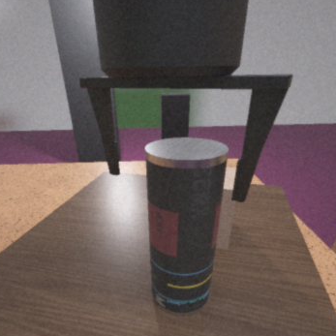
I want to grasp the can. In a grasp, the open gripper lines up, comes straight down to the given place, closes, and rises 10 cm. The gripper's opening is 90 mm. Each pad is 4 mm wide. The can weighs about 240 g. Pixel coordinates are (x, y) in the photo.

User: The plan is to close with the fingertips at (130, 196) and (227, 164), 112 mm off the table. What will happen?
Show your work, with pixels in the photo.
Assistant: Way in: clear.
The fingers overlap it by 22 mm from their tips.
Width at the pads: 52 mm
Once gripped, the pads press on it head-on.
Weight: about 240 g
Center of mass: (182, 232), 1 mm horizontally from the middle of where it's gripped
The pads can hold that.
Answer: It's held firmly, and lifts cleanly.
